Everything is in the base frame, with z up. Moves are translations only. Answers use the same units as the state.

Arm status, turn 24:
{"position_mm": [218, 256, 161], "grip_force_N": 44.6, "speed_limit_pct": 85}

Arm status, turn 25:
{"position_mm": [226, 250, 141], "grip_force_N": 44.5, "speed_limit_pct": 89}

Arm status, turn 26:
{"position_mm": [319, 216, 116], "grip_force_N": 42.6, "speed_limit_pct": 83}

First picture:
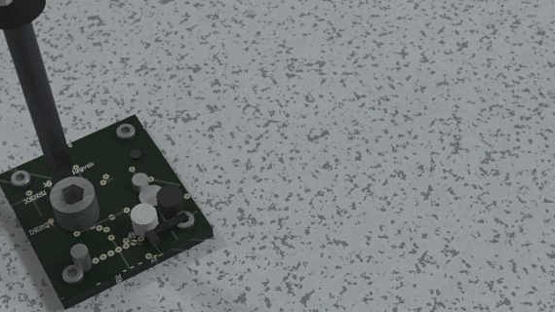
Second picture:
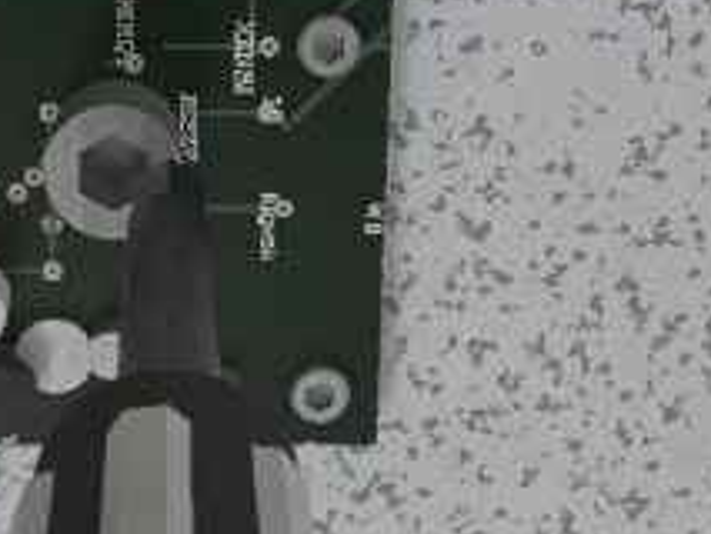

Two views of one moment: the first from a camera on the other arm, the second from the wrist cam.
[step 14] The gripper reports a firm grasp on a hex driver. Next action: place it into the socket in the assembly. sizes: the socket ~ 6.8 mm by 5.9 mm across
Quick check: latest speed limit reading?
83%
